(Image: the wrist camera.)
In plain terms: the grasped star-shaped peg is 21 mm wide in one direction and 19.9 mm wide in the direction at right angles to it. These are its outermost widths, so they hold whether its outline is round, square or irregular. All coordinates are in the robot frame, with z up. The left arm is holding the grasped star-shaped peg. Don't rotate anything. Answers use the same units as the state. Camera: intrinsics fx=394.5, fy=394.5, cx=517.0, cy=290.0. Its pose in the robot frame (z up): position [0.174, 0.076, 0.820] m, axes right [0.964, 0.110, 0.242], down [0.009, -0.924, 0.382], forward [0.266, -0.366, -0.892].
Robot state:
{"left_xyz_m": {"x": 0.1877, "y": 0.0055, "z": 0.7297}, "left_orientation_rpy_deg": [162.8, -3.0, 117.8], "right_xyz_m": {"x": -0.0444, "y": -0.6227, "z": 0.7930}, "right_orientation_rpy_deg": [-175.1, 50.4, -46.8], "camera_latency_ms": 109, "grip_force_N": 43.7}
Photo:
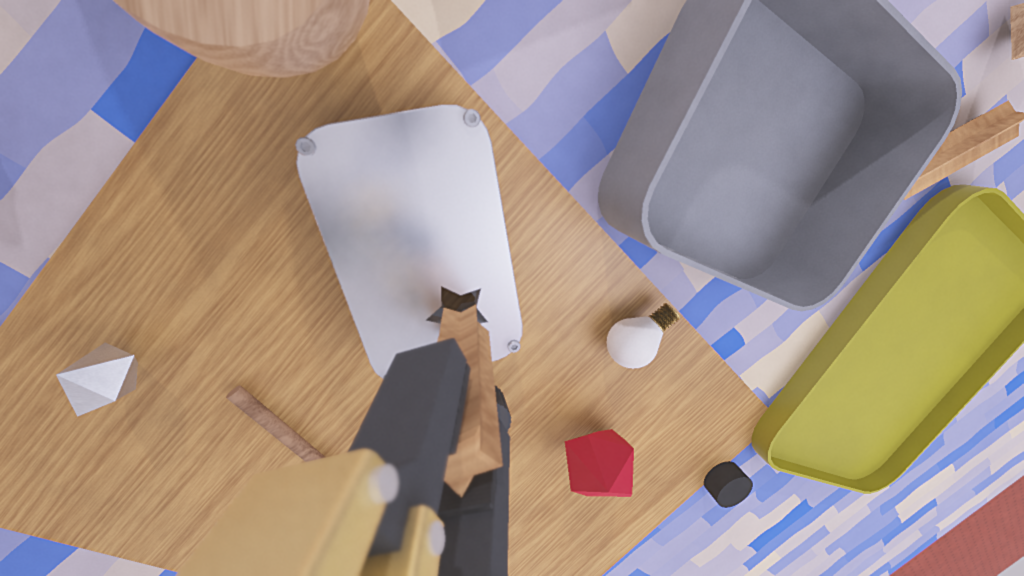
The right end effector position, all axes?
{"x": -0.0444, "y": -0.6227, "z": 0.7930}
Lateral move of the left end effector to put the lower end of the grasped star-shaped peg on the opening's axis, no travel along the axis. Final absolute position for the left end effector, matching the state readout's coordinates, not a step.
{"x": 0.1861, "y": 0.0102, "z": 0.7297}
